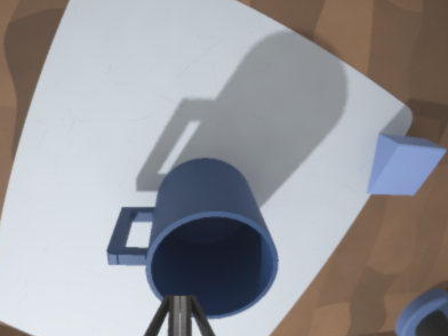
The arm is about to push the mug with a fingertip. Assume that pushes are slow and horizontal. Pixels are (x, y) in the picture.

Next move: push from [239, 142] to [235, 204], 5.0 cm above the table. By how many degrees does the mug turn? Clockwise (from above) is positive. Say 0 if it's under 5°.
6
